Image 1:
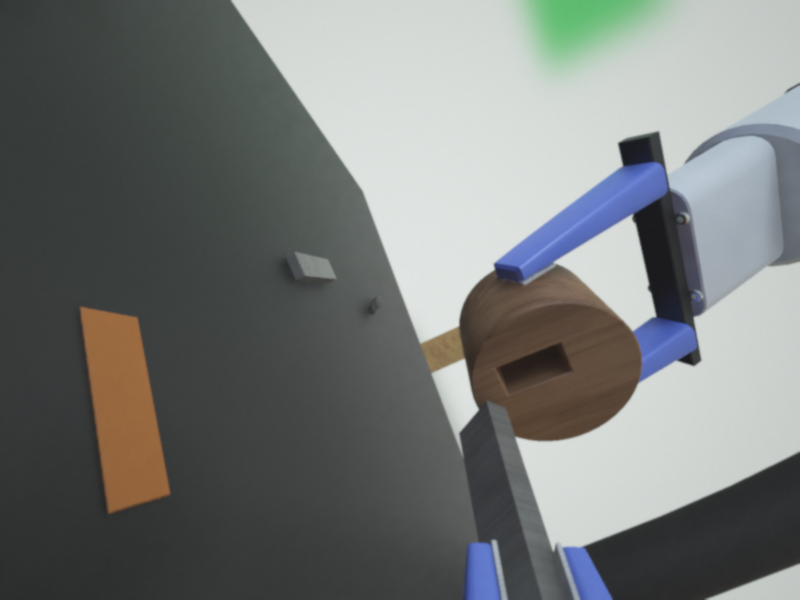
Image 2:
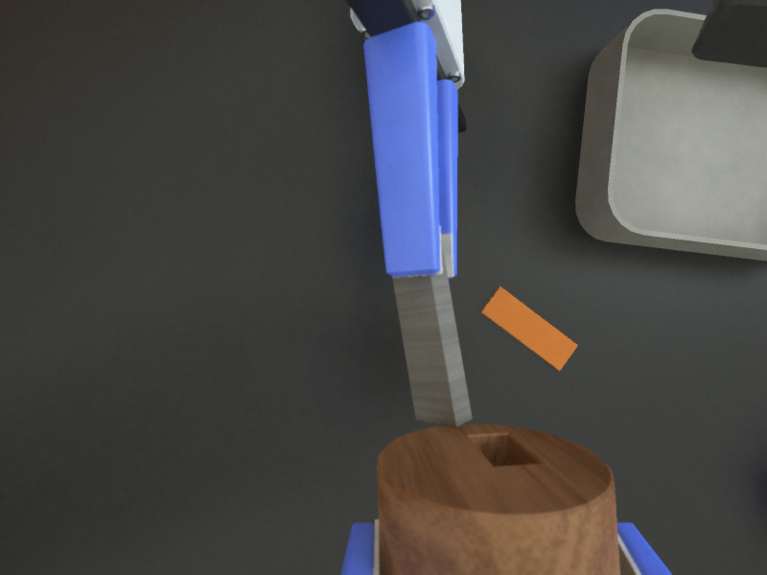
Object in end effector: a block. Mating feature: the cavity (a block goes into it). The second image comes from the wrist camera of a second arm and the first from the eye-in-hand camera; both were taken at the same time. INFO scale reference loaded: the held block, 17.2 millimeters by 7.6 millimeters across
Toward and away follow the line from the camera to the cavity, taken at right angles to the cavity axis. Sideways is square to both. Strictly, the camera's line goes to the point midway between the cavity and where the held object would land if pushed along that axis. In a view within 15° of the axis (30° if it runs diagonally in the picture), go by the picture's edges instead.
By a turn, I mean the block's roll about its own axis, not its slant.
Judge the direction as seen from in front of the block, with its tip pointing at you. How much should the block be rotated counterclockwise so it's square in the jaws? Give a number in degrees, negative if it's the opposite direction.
-27

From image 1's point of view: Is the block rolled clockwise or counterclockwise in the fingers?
clockwise

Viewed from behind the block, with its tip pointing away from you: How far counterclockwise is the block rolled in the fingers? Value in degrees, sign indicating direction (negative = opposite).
-27

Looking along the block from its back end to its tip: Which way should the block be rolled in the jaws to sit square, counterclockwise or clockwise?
counterclockwise
